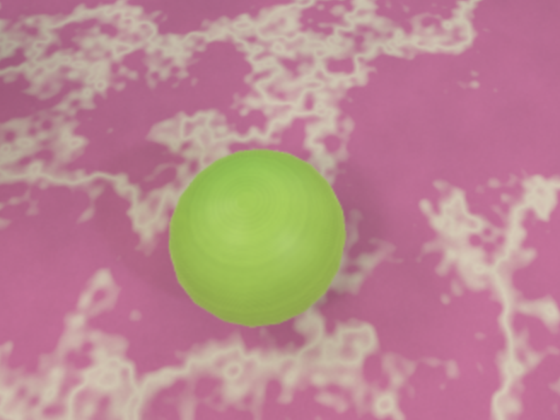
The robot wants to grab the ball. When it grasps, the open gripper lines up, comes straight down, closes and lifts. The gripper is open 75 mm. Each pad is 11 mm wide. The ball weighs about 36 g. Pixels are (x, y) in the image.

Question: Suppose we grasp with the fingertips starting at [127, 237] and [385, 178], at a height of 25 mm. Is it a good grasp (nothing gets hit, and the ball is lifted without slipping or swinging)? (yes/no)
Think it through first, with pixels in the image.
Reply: Way in: clear.
The fingers overlap it by 23 mm from their tips.
Width at the pads: 47 mm
Once gripped, the pads press on it about 15° from head-on.
Weight: about 36 g
Center of mass: [259, 234], 8 mm horizontally from the middle of where it's gripped
The pads can hold that.
Answer: yes
